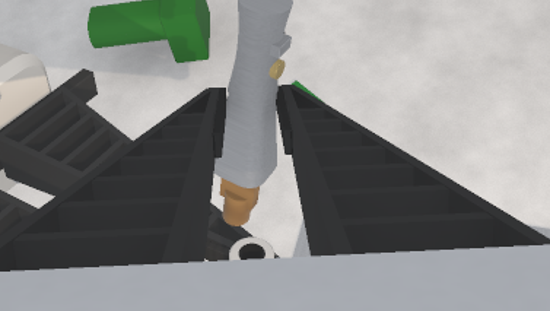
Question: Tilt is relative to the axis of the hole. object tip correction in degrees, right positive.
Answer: 5

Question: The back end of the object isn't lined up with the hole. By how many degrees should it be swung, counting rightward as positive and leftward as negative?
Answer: -5°

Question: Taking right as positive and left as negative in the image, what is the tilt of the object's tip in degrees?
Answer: -5°

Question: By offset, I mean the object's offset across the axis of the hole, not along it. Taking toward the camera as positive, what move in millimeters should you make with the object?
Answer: -1.0 mm

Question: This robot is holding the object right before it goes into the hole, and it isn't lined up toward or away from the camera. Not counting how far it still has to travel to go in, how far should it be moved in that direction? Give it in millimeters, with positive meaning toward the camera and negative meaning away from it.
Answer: -1.0 mm

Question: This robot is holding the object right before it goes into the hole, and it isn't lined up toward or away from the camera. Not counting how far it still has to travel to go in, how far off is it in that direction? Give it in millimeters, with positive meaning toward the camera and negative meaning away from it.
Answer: +1.0 mm

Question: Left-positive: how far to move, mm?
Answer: -4.2 mm
